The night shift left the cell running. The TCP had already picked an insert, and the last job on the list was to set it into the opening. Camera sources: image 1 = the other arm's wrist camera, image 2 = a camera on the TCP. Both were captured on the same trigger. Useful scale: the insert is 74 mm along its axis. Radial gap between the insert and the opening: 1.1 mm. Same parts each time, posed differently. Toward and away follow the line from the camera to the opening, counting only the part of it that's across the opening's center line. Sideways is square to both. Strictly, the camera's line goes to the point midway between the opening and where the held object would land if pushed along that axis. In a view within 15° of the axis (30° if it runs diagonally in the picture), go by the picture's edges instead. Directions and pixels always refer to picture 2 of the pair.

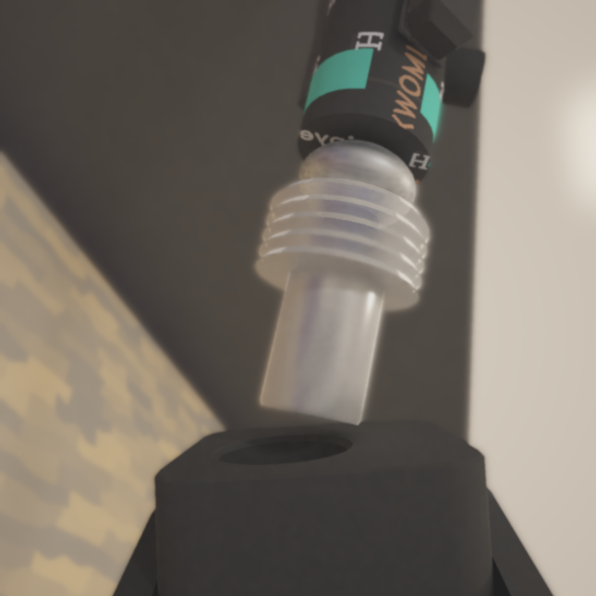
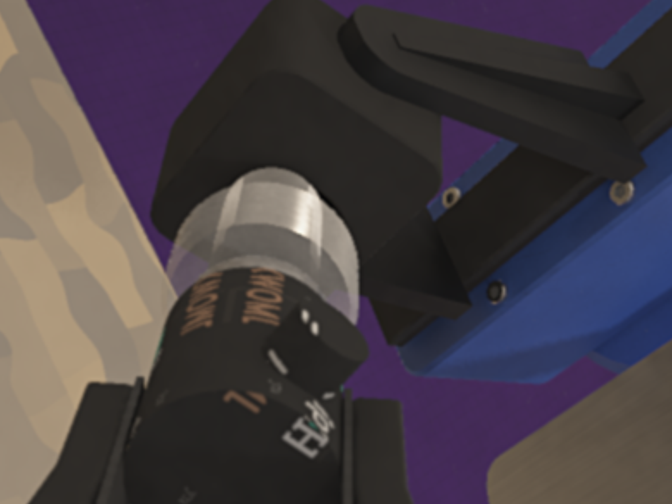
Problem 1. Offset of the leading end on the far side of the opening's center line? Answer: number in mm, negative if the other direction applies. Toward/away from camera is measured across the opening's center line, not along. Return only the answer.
-5.9

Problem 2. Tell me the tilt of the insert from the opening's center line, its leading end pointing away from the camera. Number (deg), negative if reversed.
17

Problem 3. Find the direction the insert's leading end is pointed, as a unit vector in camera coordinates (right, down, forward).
[0.10, -0.51, 0.86]

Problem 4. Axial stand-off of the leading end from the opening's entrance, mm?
3.6 mm

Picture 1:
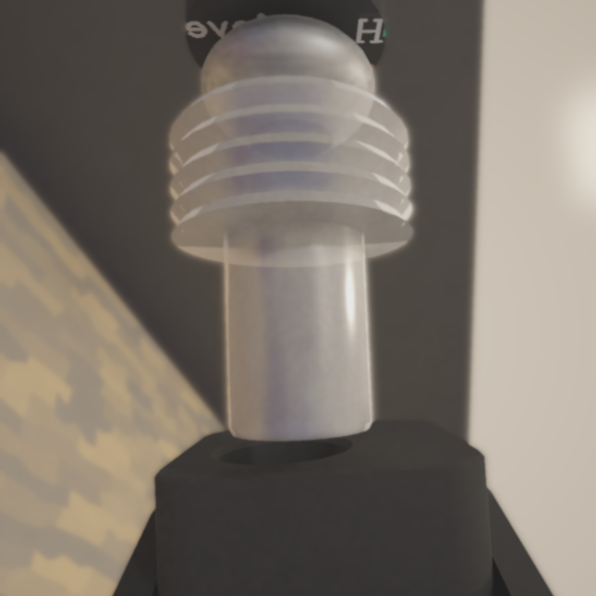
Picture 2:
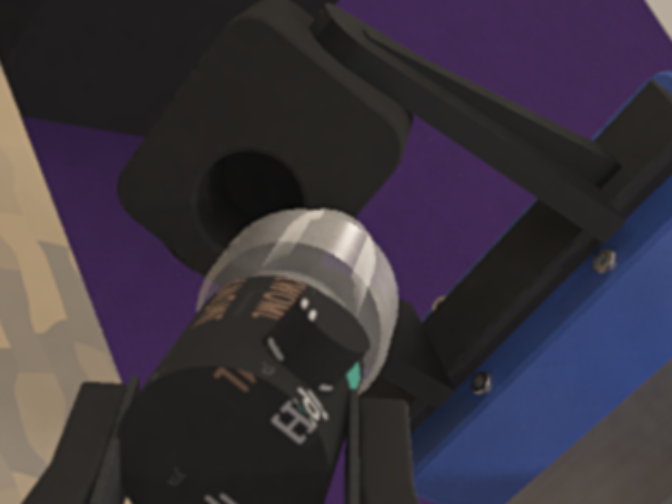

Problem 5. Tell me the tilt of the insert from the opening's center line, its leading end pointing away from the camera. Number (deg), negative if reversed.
1

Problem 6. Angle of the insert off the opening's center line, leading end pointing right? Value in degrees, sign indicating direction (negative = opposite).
1

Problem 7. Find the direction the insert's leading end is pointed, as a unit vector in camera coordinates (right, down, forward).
[0.24, -0.39, 0.89]

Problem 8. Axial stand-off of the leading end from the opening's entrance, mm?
4.8 mm

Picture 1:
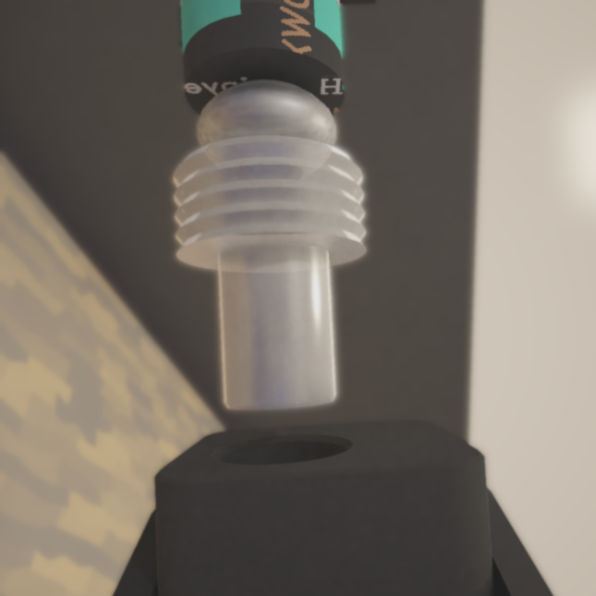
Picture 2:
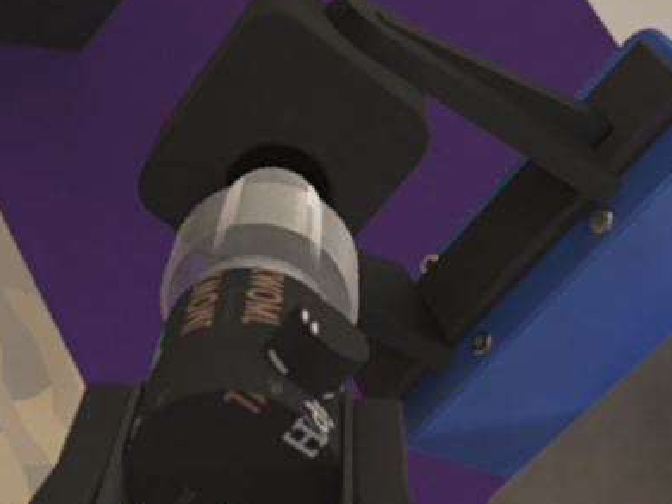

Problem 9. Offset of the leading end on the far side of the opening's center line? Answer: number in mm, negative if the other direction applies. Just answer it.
0.0

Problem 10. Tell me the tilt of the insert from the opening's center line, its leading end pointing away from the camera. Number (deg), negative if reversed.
0

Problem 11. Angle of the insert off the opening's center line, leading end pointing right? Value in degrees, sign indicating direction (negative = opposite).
0

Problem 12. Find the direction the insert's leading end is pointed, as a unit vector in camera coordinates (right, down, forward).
[0.10, -0.51, 0.86]

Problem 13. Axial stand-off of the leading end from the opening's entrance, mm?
6.3 mm

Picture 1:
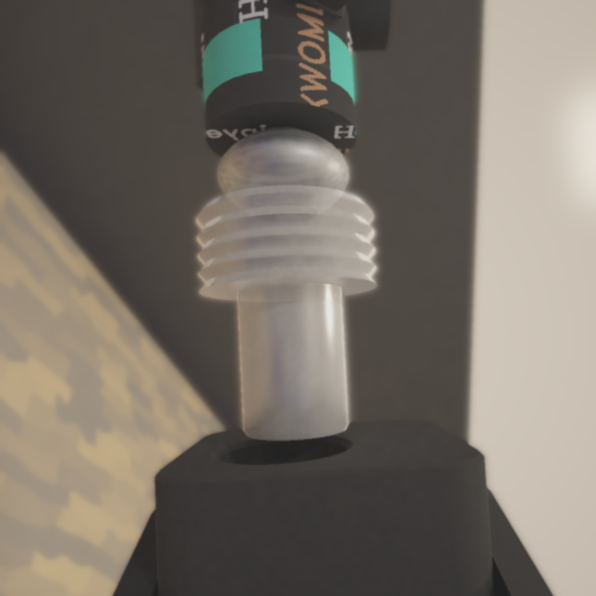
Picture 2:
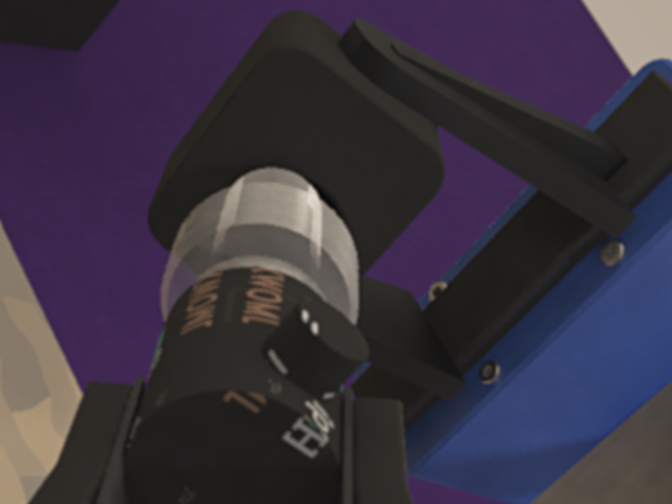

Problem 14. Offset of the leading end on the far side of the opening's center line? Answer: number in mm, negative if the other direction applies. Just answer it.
-3.7

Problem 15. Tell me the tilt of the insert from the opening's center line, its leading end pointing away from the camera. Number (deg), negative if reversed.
0

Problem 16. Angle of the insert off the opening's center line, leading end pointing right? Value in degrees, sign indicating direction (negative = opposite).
0

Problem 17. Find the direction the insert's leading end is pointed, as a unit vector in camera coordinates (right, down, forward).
[0.10, -0.51, 0.86]

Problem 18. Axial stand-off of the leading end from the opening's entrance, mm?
1.6 mm

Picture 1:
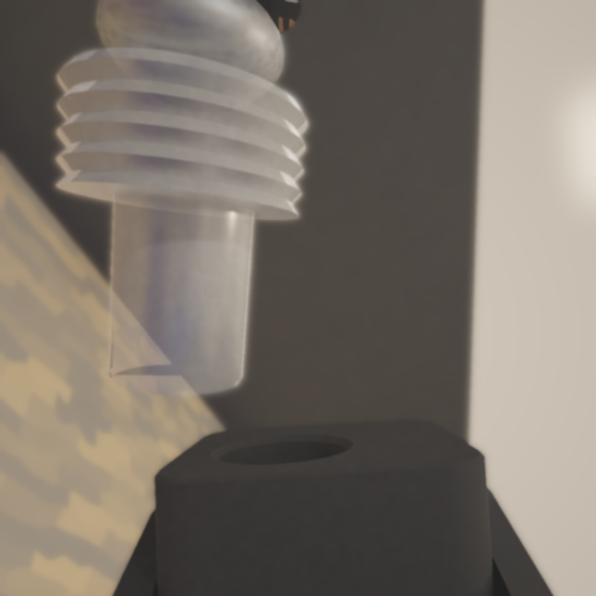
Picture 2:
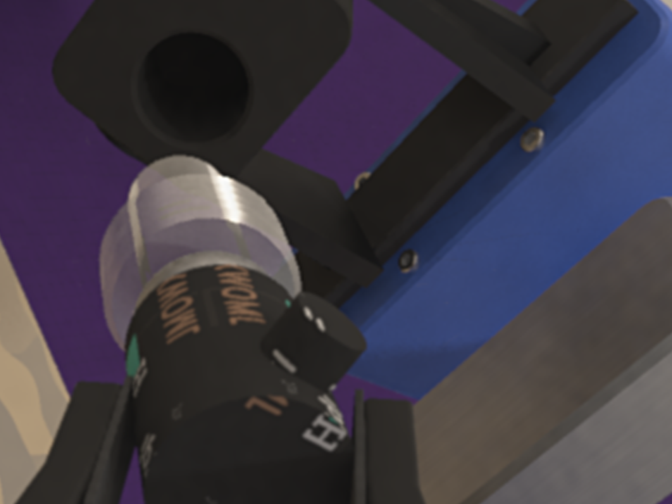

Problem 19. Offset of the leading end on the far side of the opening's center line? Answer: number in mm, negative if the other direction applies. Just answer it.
14.0

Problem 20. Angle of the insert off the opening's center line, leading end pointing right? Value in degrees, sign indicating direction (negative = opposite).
-13

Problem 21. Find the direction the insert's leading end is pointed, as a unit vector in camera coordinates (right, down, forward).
[-0.13, -0.54, 0.83]

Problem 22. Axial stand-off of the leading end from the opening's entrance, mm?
10.9 mm

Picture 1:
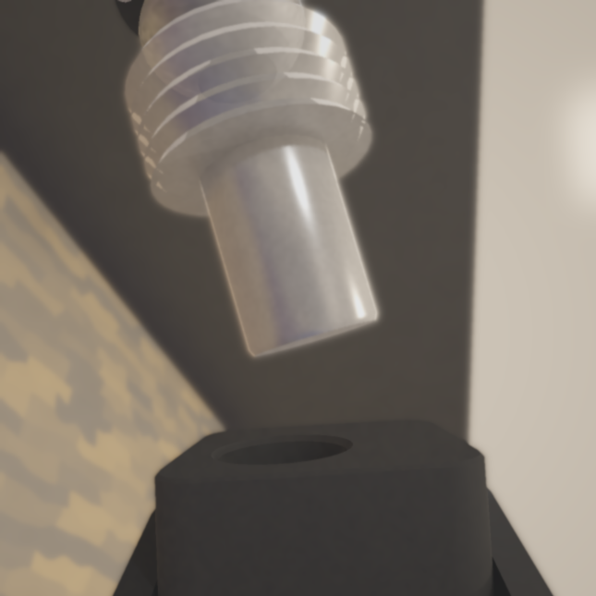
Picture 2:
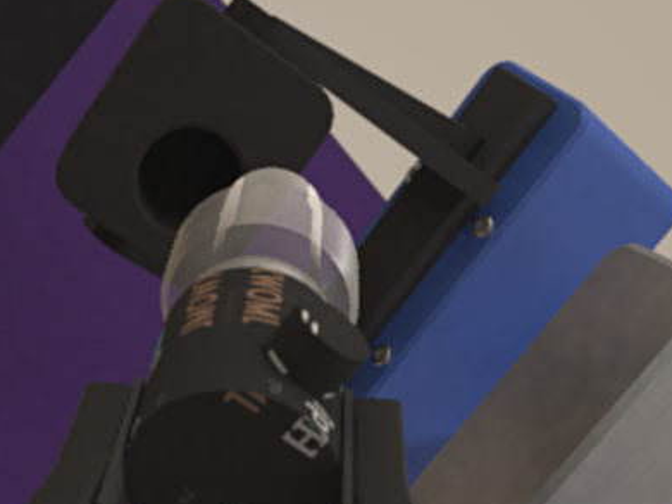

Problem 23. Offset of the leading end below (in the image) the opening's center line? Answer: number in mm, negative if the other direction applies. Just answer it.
2.5

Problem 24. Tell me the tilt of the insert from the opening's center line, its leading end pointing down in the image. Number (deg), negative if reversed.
-10

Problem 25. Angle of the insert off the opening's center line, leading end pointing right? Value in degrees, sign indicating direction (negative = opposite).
9

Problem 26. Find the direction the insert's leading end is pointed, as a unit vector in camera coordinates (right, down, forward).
[0.10, -0.51, 0.86]

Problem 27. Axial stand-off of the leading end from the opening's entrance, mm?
14.9 mm
